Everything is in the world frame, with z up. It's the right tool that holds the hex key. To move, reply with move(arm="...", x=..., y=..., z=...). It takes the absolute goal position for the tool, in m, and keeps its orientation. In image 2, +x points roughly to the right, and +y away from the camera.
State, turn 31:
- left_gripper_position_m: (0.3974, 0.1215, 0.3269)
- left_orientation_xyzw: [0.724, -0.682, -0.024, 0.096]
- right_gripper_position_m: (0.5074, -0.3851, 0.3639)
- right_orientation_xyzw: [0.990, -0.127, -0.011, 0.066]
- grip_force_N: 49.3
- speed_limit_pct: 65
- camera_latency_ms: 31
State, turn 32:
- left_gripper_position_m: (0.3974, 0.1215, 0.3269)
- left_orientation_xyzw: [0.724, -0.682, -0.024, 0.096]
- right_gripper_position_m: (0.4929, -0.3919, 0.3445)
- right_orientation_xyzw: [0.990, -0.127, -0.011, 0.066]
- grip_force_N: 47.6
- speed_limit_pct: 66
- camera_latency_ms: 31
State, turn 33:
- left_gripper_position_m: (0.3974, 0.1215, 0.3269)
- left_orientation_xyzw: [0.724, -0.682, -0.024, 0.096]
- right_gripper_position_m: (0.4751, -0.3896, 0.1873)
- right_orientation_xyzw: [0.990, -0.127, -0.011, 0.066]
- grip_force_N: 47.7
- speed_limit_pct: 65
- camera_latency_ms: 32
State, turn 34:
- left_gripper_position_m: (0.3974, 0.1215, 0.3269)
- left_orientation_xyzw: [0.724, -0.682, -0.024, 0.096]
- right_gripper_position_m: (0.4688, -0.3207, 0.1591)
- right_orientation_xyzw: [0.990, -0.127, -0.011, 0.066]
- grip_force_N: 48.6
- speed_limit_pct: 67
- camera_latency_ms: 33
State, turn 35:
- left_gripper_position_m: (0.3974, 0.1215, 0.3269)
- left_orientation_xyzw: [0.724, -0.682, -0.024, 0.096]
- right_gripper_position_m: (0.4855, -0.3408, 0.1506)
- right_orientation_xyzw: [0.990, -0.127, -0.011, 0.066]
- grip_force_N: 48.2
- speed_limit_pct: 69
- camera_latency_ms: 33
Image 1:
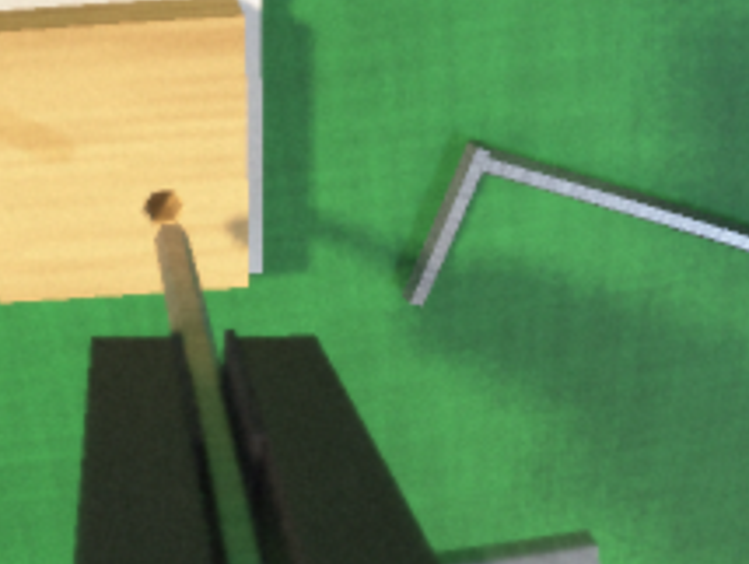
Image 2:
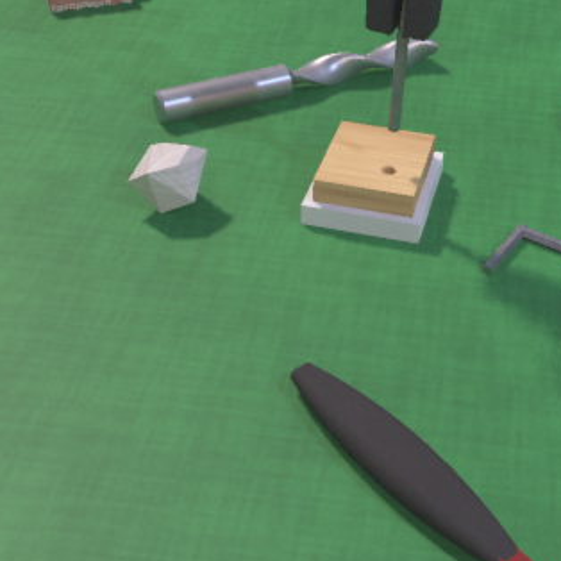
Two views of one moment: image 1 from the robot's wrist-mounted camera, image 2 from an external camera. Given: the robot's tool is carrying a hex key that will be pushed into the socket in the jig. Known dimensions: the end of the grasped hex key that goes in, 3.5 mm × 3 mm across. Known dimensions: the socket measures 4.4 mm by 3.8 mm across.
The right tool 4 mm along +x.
move(arm="right", x=0.4895, y=-0.3408, z=0.1506)

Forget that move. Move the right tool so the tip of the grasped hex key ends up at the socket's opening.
move(arm="right", x=0.4849, y=-0.3435, z=0.1388)
